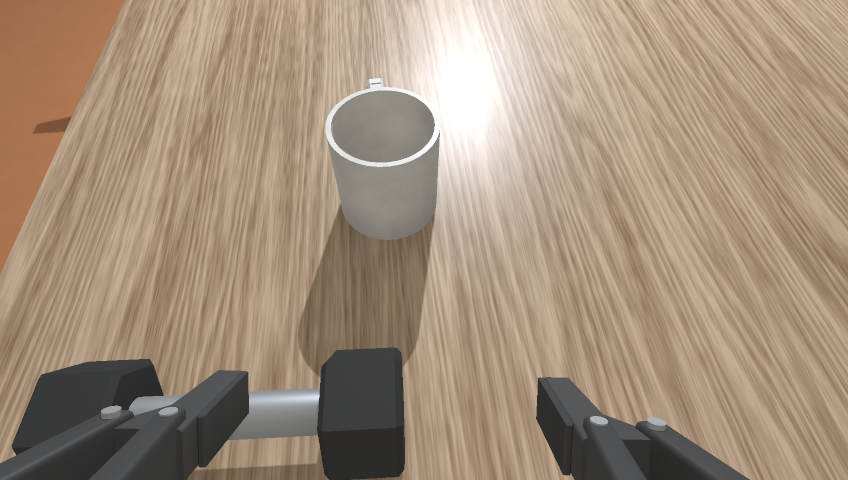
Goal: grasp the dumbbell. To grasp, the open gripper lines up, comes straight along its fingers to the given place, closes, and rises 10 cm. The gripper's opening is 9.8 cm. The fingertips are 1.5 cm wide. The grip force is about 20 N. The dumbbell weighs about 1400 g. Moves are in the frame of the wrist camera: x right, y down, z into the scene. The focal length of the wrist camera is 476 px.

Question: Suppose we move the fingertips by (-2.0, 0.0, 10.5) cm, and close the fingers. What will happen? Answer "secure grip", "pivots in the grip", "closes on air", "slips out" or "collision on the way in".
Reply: slips out

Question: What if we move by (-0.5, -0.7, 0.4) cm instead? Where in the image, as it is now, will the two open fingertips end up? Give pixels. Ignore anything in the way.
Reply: (238, 369) and (519, 375)

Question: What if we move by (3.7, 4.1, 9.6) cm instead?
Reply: (381, 410) and (562, 414)

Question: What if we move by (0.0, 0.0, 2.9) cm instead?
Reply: (275, 368) and (519, 373)

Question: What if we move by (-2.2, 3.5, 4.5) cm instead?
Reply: (237, 439) and (462, 443)
